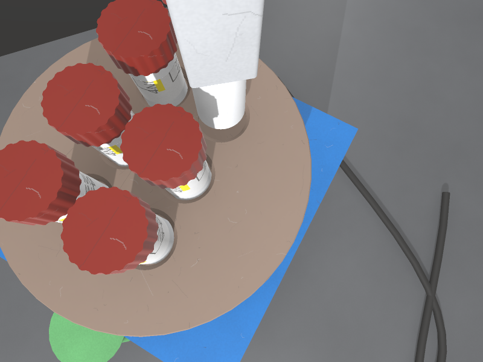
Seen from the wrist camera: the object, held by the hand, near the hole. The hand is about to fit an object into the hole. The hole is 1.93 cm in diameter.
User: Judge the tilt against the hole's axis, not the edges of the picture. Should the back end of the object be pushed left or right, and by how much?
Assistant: Left, 3°
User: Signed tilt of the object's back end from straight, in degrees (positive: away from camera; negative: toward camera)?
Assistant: +4°
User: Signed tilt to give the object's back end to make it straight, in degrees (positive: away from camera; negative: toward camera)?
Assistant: -4°
